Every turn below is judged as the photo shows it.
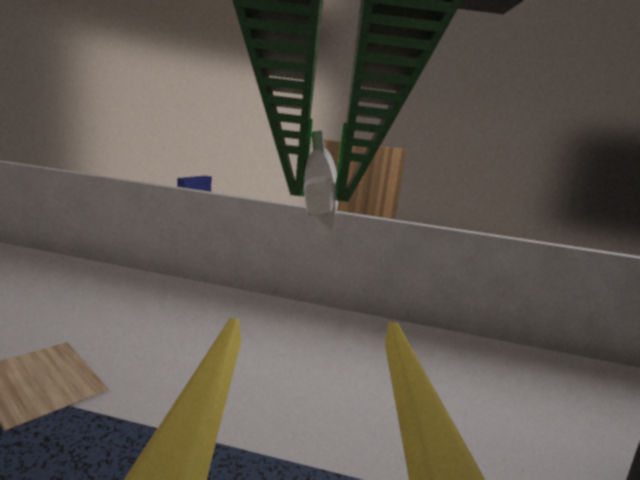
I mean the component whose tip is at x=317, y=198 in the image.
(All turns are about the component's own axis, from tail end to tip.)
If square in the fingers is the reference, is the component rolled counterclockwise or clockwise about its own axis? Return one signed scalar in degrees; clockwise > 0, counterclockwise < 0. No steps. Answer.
-12
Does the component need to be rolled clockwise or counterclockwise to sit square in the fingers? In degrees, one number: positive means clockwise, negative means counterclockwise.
12
